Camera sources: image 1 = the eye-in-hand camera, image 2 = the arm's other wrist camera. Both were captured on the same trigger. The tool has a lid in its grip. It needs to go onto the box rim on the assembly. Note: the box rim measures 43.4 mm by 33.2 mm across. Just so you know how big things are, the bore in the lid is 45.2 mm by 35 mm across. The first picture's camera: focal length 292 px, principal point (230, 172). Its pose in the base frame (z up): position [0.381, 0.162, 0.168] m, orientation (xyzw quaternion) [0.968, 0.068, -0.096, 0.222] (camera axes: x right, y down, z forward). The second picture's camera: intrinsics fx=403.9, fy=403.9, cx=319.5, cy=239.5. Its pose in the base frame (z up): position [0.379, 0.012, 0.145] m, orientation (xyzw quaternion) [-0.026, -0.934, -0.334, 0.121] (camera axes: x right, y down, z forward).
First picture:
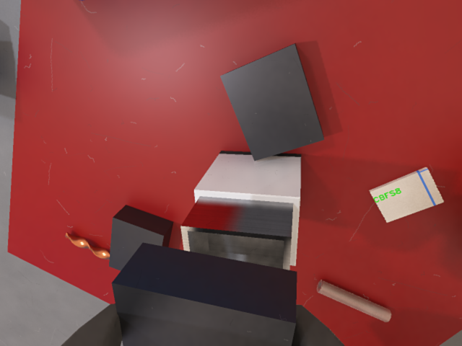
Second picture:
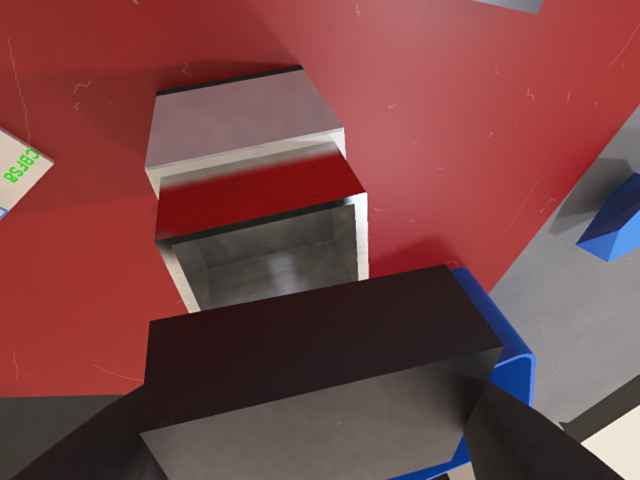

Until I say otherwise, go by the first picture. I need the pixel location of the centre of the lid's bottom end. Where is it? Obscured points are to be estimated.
(215, 300)
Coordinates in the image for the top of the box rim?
(235, 264)
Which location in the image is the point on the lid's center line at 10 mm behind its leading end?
(206, 326)
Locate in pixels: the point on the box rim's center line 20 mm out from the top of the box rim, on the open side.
(223, 304)
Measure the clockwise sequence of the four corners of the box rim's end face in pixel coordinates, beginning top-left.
(180, 226), (291, 237), (287, 302), (188, 287)
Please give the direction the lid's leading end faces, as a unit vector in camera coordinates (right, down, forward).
[0.22, -0.42, 0.88]
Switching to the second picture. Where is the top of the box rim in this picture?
(277, 273)
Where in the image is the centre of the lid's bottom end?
(310, 358)
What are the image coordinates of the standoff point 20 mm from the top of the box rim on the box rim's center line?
(294, 344)
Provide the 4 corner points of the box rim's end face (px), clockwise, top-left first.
(154, 240), (366, 192), (369, 297), (202, 341)
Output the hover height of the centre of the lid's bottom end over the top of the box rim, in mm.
21.5
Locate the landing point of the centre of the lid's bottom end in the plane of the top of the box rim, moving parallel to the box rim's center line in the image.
(289, 281)
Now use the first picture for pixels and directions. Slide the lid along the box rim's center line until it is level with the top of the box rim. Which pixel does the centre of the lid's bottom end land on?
(229, 257)
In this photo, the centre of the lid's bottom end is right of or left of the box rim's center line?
Left
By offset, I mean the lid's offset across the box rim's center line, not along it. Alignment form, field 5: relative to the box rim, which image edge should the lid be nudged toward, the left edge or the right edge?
Right edge
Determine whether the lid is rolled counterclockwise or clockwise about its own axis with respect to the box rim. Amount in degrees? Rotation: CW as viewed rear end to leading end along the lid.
4.9 degrees clockwise
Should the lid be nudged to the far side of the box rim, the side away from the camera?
Yes
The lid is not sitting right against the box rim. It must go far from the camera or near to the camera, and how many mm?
Far from the camera, by 2.7 mm.
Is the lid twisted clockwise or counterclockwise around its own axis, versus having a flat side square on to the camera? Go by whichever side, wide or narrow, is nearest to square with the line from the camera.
Counterclockwise
